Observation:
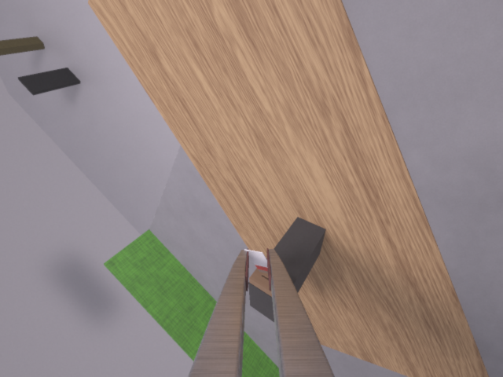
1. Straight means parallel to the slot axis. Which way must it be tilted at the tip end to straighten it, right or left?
left
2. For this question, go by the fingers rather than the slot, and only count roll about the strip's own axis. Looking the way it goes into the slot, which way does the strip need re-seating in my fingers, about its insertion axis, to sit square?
Counterclockwise
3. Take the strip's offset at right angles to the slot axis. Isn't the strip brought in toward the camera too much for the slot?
Yes
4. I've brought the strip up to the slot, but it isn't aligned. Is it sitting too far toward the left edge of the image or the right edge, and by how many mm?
The left edge, 1.9 mm
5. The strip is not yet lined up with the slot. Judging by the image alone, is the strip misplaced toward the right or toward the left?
Toward the left
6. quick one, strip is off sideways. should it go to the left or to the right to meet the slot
to the right
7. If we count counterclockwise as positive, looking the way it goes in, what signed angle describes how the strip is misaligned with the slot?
9°
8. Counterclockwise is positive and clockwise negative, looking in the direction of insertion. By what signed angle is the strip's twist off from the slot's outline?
+9°
